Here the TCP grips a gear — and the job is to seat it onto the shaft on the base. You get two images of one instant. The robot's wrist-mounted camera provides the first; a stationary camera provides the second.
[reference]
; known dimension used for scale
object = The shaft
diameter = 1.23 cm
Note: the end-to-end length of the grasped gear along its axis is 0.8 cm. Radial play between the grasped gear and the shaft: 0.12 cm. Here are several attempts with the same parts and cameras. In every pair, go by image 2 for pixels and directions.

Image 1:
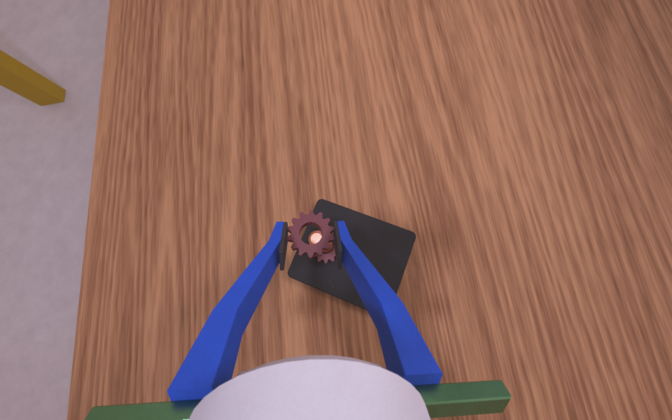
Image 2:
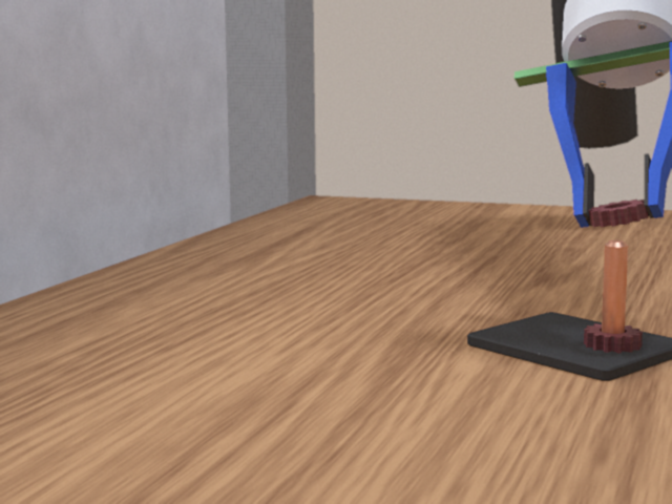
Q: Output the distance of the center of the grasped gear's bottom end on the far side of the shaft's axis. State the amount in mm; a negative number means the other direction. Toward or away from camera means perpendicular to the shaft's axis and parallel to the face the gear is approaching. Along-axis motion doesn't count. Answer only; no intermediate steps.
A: -1.1
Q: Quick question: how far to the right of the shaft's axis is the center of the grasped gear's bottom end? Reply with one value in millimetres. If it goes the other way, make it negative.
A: 1.6
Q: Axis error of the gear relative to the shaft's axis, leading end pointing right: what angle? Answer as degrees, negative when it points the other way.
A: 11
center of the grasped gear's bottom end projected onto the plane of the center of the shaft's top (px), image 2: (619, 241)
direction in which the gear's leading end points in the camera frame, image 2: [0.20, 0.97, 0.14]

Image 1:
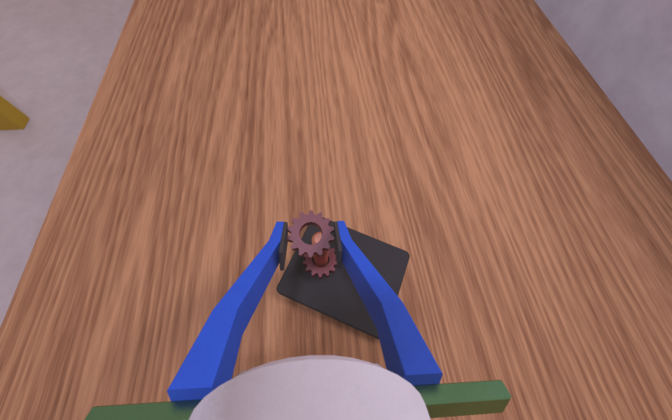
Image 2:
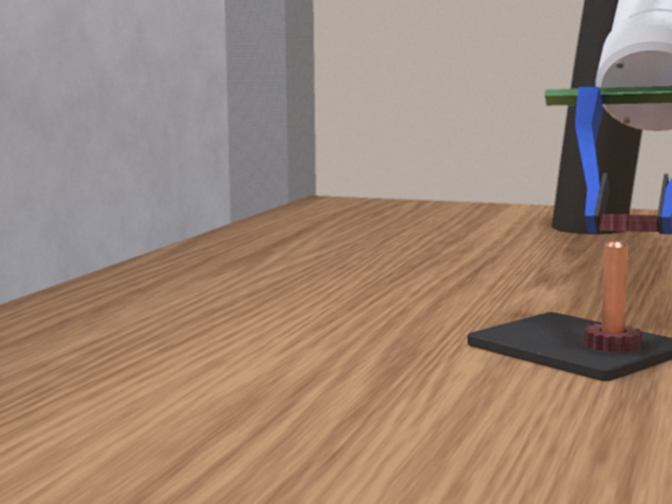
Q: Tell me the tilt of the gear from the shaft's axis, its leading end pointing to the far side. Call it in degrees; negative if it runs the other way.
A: -11
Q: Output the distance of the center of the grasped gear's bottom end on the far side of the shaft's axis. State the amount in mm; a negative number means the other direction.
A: -1.4
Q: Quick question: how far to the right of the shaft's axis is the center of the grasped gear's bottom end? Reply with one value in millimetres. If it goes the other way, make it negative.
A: 6.3
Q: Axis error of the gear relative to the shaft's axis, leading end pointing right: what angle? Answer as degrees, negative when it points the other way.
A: 0
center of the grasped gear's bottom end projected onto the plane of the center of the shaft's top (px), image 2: (628, 242)
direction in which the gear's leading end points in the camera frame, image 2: [-0.03, 1.00, 0.00]

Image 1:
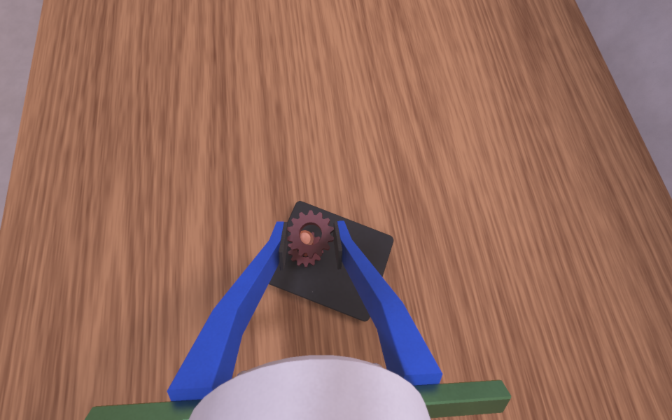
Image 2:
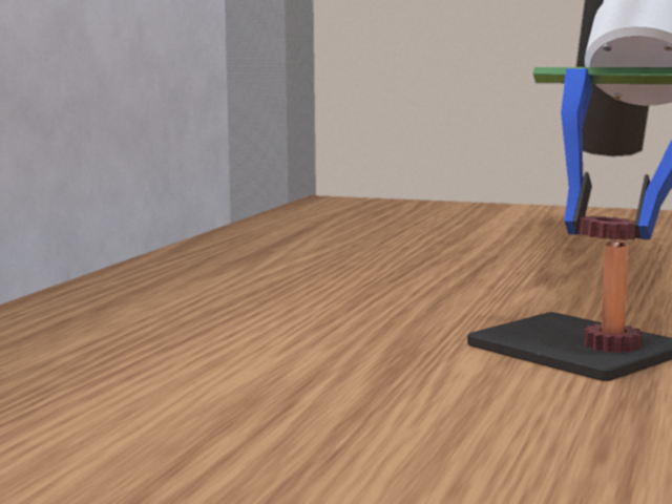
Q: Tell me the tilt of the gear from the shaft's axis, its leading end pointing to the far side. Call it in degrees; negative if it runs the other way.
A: -2
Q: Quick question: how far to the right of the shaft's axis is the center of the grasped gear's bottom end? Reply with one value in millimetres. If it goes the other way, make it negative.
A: -4.8
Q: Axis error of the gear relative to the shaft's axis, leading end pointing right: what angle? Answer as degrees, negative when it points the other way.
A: -4
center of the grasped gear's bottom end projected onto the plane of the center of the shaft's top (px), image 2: (607, 241)
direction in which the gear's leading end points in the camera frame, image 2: [-0.06, 0.98, 0.17]

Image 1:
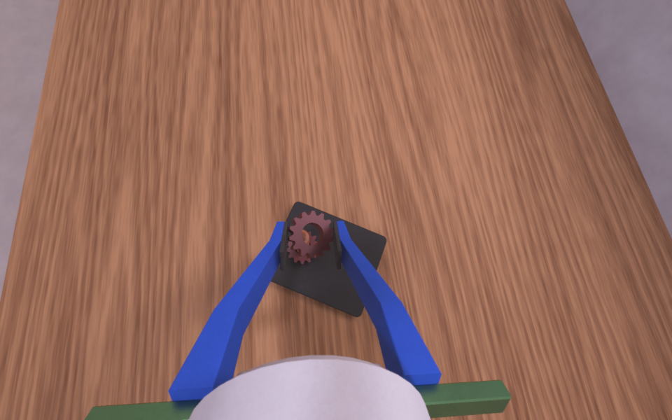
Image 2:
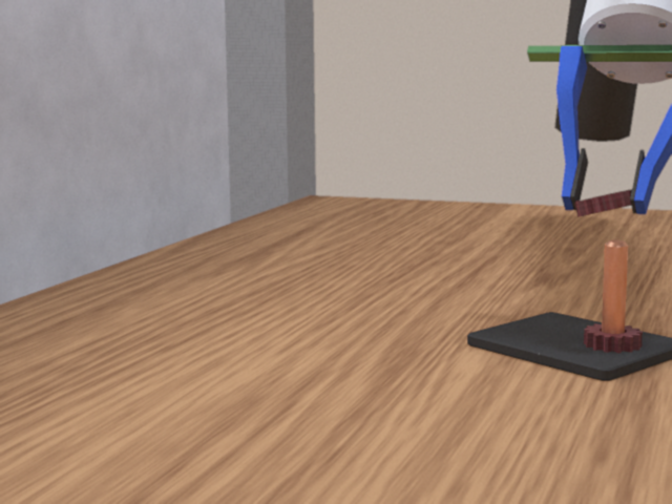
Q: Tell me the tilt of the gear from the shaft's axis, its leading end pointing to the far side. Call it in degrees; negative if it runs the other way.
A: -9
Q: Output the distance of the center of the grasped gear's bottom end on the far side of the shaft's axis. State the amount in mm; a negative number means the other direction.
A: 2.8
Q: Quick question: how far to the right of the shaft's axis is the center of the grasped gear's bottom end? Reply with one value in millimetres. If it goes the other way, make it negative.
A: -5.9
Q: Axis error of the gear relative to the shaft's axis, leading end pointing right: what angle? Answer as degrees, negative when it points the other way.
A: 14
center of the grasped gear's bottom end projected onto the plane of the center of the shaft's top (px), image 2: (605, 240)
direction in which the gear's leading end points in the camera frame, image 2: [0.21, 0.98, -0.02]

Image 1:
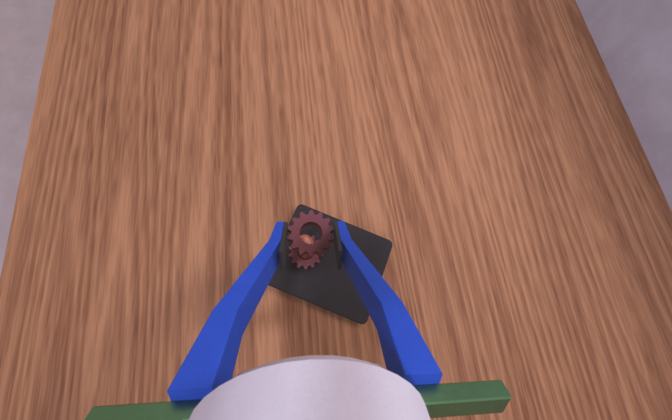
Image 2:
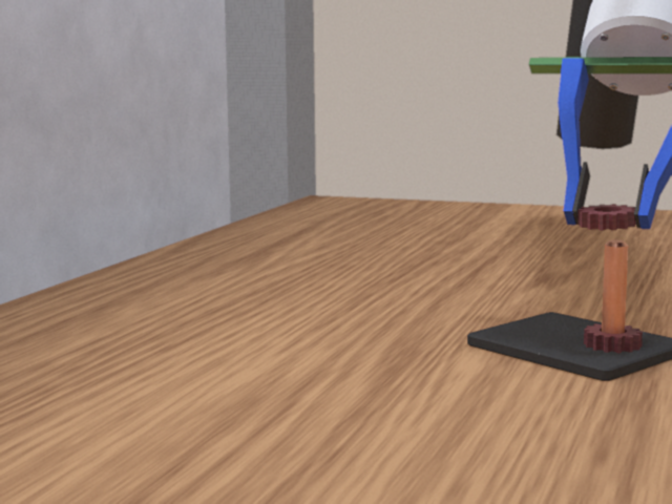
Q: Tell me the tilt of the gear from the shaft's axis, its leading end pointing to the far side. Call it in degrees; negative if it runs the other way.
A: 3
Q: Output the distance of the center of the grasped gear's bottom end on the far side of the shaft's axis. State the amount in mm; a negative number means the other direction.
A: -2.3
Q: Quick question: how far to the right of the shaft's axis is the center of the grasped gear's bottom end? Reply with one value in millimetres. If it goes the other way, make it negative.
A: -4.9
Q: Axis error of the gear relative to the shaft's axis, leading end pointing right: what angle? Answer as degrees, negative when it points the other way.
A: 2
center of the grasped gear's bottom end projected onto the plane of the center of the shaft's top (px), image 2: (607, 241)
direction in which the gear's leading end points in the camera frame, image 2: [0.06, 0.97, 0.22]
